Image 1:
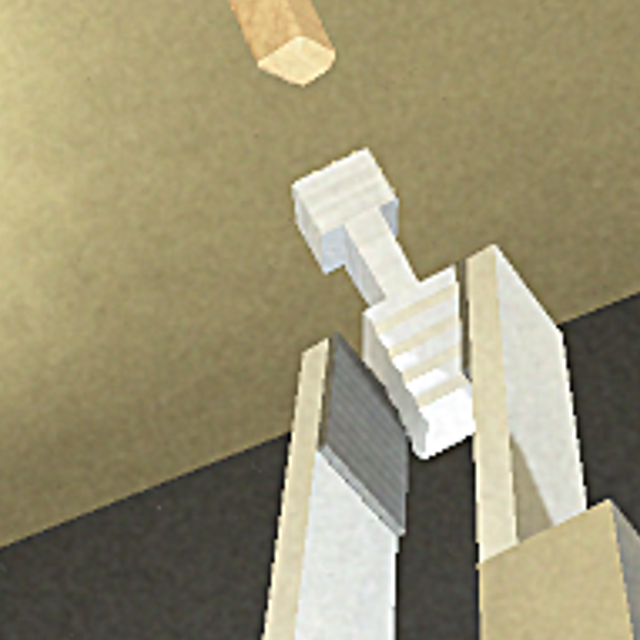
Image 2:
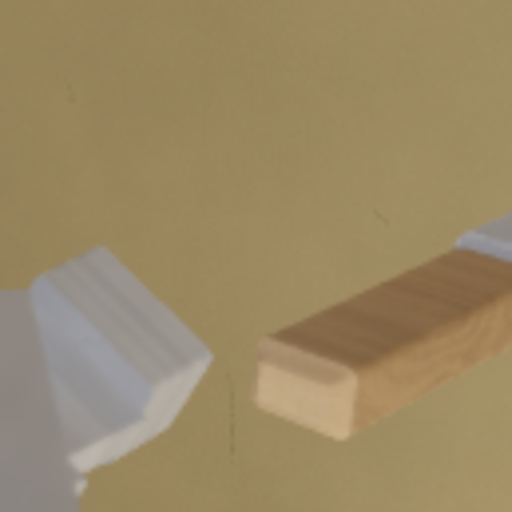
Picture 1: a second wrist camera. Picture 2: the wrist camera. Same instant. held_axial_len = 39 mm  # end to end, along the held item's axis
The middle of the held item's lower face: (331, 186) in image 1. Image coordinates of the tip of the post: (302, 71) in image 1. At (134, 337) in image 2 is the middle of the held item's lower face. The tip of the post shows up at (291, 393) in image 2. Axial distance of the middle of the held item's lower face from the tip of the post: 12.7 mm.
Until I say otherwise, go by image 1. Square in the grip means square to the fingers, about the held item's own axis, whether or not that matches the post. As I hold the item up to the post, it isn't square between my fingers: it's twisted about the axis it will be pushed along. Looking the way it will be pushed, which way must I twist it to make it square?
Counterclockwise

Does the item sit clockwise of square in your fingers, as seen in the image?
Yes

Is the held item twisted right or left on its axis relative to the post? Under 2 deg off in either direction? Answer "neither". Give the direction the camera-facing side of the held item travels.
Right

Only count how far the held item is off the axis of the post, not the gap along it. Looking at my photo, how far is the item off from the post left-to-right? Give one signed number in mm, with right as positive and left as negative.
-3.1 mm

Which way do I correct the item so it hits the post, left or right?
right

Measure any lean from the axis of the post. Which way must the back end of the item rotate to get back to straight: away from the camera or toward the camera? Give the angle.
Away from the camera, 2°

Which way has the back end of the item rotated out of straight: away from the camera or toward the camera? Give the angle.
Toward the camera, 2°

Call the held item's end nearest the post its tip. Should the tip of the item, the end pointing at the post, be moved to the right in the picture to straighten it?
Yes

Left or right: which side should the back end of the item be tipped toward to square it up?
Left

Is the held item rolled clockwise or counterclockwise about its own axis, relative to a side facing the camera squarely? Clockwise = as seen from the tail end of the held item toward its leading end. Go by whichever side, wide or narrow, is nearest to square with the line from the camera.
Clockwise

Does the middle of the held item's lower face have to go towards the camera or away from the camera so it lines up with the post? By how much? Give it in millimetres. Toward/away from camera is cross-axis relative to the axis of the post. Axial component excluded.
Towards, 11.4 mm

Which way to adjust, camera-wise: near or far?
Near.
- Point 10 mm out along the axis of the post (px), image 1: (331, 133)
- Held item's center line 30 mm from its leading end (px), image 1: (433, 364)
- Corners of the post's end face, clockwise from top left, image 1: (273, 73), (302, 54), (330, 69), (302, 87)
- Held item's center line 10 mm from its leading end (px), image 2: (64, 376)
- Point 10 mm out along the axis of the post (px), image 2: (229, 425)
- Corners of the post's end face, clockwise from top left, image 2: (258, 357), (332, 385), (326, 430), (253, 401)
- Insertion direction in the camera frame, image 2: [0.74, -0.29, 0.61]
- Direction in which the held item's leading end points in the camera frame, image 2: [0.74, -0.37, 0.56]
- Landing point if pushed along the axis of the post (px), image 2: (216, 301)
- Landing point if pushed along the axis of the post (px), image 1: (296, 110)
